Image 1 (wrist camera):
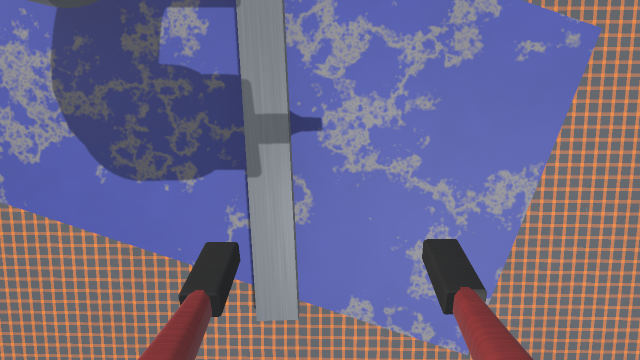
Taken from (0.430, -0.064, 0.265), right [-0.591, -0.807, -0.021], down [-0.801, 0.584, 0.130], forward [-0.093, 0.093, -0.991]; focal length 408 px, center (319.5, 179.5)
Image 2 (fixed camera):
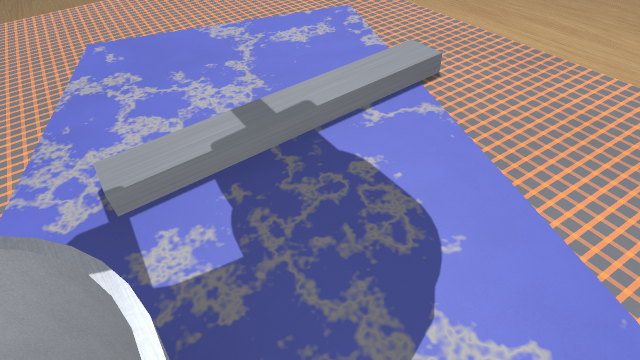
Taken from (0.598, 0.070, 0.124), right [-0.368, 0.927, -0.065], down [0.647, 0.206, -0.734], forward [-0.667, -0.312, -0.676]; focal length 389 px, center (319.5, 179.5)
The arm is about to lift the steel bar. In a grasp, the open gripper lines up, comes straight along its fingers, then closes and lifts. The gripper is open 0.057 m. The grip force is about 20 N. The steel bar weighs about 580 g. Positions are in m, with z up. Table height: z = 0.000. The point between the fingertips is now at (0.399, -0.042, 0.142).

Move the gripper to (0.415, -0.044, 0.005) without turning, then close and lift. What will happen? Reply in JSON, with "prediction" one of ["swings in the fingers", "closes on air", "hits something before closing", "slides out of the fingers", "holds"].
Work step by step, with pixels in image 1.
Open fingertips: (272, 165) and (361, 163)
Their height above the table: 0.005 m
Way in: a finger hits the steel bar at (269, 175).
Answer: {"prediction": "hits something before closing"}
